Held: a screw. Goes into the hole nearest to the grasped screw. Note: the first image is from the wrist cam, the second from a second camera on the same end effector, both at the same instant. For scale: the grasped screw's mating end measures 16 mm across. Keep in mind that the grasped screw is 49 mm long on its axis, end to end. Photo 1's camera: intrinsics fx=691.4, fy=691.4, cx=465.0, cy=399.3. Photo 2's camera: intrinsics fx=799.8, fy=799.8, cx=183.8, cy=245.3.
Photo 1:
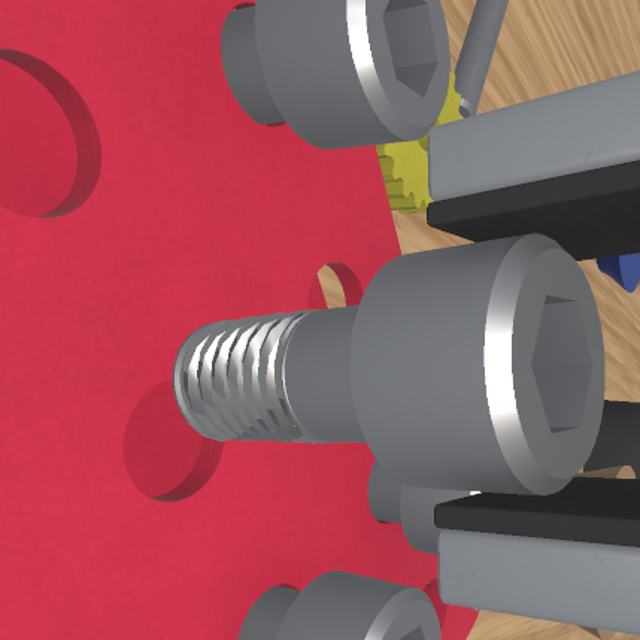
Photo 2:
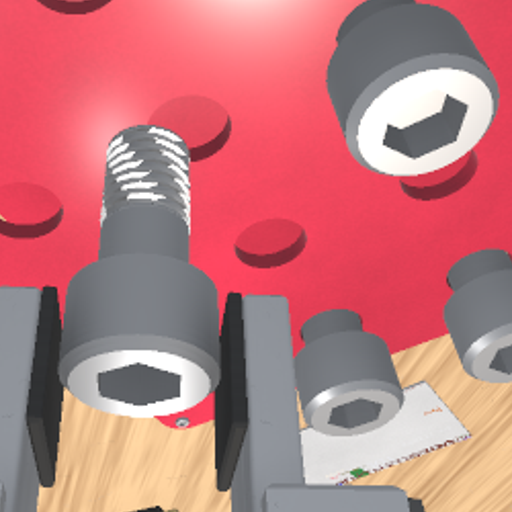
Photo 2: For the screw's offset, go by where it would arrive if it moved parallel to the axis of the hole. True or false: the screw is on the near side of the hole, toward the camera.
True

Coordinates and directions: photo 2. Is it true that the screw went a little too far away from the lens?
No

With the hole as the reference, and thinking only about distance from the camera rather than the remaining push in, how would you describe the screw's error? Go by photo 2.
Closer to the camera than the target

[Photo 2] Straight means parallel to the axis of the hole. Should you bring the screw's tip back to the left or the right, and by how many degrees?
The left, 6°

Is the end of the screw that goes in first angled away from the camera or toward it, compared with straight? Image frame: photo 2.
toward

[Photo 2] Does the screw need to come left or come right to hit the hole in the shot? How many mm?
Right, 8.3 mm
